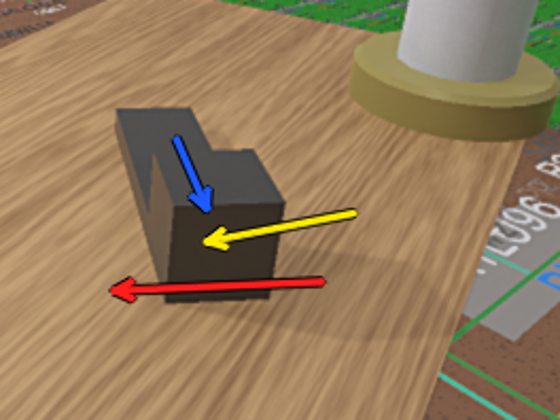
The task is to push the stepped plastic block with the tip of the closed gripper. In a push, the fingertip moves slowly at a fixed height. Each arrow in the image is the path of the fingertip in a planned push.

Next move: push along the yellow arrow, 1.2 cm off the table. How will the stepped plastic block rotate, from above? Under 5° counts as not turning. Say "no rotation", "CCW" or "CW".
CW
